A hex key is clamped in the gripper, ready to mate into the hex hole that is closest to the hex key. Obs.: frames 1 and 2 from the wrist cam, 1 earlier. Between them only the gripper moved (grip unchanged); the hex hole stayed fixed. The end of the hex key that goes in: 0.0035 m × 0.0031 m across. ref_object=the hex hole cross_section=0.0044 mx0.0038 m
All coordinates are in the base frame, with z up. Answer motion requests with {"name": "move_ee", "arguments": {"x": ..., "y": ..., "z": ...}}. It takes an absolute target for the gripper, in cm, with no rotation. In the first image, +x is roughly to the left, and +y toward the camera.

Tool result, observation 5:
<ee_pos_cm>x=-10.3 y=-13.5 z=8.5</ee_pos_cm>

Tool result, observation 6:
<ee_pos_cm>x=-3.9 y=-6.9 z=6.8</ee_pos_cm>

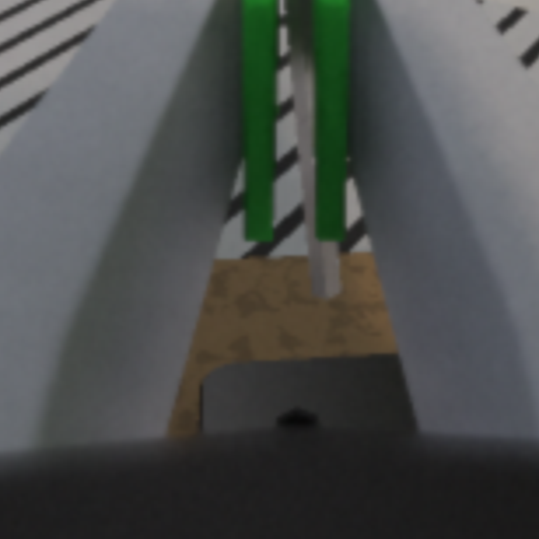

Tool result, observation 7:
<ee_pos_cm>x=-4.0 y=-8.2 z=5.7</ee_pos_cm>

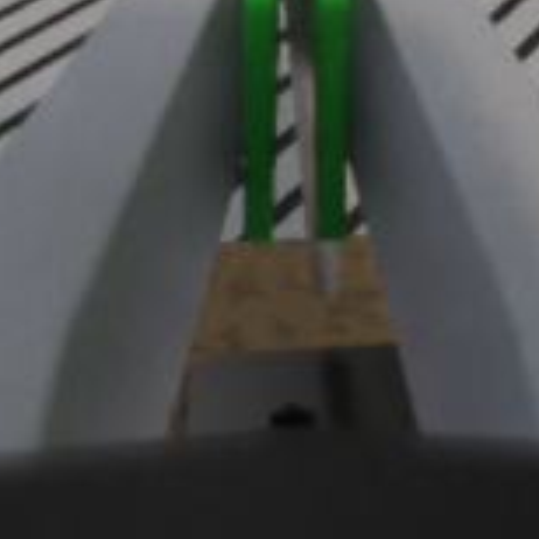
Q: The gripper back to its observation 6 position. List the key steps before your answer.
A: Now at x=-4.0 y=-8.2 z=5.7
Move by x=0.1 y=1.3 z=1.1
x: -4.0 + 0.1 = -3.9
y: -8.2 + 1.3 = -6.9
z: 5.7 + 1.1 = 6.8
So: {"name": "move_ee", "arguments": {"x": -3.9, "y": -6.9, "z": 6.8}}
